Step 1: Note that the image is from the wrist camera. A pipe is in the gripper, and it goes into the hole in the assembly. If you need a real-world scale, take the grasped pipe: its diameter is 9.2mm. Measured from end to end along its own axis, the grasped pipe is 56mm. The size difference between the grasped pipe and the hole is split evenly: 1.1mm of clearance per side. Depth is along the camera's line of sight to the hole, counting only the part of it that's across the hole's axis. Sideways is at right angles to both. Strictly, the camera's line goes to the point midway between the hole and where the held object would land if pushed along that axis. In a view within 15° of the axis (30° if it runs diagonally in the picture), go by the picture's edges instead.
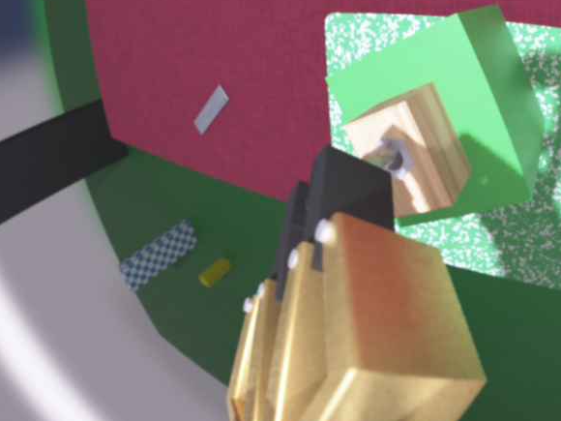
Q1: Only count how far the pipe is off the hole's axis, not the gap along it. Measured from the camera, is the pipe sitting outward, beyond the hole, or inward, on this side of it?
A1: Inward
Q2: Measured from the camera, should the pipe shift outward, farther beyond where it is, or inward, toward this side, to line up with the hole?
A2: Outward
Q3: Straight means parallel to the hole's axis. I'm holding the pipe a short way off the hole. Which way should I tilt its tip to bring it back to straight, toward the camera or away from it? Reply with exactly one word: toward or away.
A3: toward
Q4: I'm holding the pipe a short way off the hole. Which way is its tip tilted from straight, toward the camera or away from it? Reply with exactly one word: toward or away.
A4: away
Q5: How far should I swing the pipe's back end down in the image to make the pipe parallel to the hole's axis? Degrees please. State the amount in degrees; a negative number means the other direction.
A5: 2
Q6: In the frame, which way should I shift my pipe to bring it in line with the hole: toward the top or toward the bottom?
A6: bottom
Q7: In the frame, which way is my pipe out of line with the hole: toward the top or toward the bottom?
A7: top
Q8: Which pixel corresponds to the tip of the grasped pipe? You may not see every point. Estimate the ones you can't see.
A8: (387, 152)
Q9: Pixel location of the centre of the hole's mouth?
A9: (391, 158)
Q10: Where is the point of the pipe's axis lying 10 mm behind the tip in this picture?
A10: (378, 160)
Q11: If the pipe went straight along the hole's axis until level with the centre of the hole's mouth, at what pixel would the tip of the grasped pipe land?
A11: (389, 150)
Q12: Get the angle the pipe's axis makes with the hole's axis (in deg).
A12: 8°
